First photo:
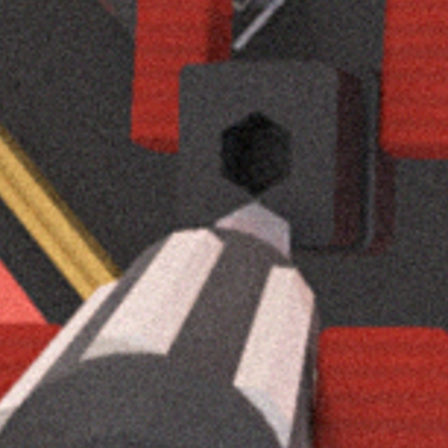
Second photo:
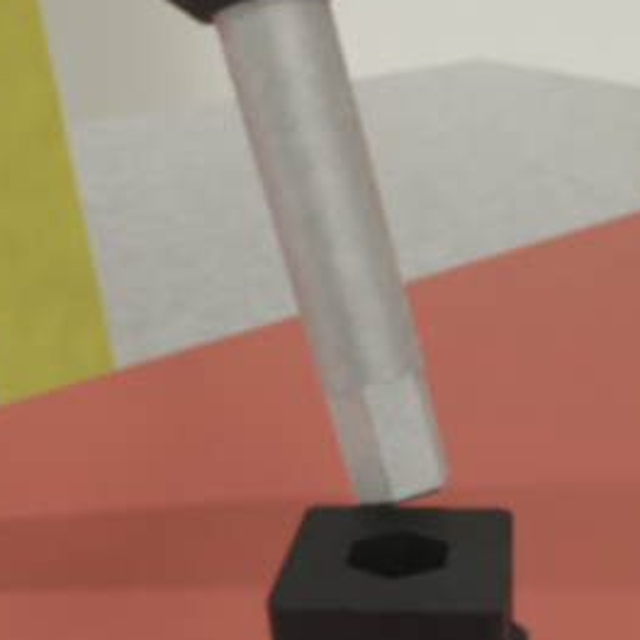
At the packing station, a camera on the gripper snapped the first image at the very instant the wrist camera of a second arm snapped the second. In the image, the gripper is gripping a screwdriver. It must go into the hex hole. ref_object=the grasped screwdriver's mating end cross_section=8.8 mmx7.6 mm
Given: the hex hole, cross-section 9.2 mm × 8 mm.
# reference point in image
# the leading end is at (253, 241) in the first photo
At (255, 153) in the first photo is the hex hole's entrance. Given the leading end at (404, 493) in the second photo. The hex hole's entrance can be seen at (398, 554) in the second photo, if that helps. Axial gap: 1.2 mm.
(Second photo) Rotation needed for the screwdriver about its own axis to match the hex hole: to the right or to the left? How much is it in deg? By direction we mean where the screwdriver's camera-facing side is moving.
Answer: 1.6 degrees right

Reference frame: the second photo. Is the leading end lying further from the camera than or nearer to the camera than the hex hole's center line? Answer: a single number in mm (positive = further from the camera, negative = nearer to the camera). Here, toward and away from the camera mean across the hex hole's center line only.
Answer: +9.3

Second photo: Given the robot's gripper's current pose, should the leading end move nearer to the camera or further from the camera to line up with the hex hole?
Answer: Nearer

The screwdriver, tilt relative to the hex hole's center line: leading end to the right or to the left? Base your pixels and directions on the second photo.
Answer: Right

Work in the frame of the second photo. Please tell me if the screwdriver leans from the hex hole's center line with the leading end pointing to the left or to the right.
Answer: Right

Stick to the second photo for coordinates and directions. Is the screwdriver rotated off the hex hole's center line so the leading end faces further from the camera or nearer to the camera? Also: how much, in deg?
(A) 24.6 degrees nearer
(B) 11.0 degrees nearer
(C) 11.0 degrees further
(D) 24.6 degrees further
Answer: B

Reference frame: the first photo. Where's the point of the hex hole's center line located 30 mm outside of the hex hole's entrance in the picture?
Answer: (150, 138)

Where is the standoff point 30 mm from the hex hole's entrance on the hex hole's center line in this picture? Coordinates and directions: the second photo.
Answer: (375, 148)

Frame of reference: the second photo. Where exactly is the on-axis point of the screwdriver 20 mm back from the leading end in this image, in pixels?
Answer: (338, 252)

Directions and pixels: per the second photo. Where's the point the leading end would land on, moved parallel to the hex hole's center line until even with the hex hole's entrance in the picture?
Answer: (405, 506)

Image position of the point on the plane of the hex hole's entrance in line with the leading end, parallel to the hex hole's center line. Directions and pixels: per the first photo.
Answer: (257, 241)

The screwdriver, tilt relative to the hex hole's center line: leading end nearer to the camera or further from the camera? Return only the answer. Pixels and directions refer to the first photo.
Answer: Further

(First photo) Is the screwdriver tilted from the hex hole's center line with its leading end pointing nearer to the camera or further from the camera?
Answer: Further
